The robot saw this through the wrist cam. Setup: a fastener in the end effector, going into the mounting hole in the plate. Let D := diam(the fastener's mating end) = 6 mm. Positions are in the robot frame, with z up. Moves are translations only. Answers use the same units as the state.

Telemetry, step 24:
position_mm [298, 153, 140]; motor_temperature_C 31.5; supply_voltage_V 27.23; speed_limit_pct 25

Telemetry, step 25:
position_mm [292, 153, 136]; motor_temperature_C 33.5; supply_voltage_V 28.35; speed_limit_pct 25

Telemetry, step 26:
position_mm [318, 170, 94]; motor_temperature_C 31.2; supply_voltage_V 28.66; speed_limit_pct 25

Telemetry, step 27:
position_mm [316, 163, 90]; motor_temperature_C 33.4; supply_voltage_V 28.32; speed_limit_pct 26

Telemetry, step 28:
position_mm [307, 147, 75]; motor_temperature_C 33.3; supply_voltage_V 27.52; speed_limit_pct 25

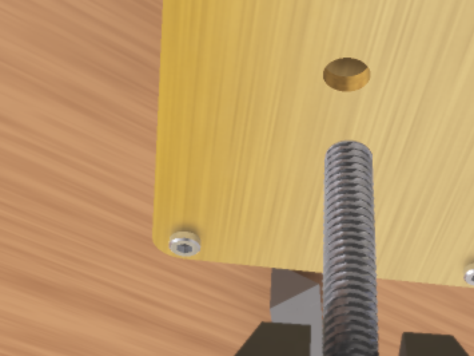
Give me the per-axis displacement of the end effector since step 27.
[-9, -16, -15]
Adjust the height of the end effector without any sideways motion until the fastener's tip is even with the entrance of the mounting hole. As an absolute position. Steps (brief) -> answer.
Now at [307, 147, 75]
Move by [0, 0, -17]
x: 307 + 0 = 307
y: 147 + 0 = 147
z: 75 - 17 = 58
Answer: [307, 147, 58]
